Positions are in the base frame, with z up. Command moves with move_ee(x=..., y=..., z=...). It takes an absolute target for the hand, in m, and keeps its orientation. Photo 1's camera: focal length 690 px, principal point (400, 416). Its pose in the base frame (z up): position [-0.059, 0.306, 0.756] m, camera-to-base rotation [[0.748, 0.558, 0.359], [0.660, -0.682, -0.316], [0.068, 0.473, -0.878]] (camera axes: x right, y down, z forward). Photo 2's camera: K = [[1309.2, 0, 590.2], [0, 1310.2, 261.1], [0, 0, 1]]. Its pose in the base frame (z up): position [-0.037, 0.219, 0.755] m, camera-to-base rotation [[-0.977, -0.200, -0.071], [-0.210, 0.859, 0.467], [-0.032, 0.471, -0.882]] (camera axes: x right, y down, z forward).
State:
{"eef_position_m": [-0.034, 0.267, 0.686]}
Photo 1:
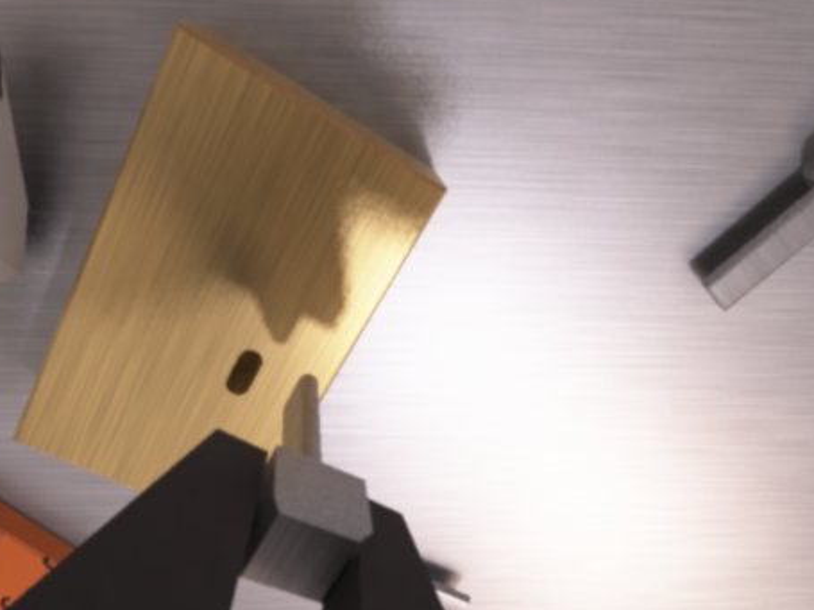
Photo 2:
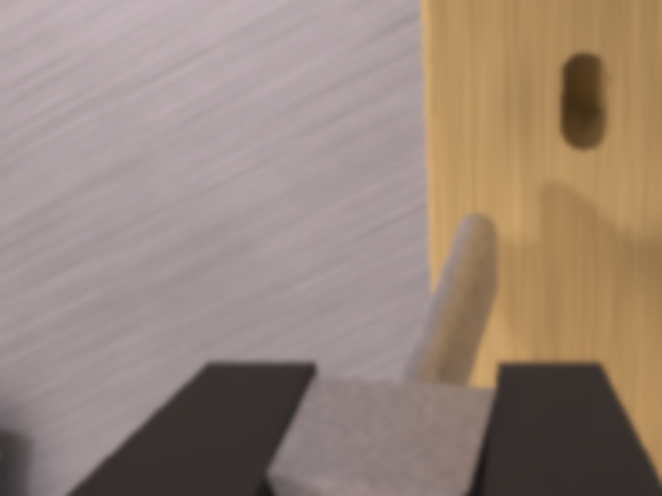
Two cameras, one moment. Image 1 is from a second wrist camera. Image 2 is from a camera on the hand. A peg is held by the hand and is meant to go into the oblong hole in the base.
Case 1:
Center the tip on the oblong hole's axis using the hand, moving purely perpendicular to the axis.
move_ee(x=-0.040, y=0.258, z=0.686)
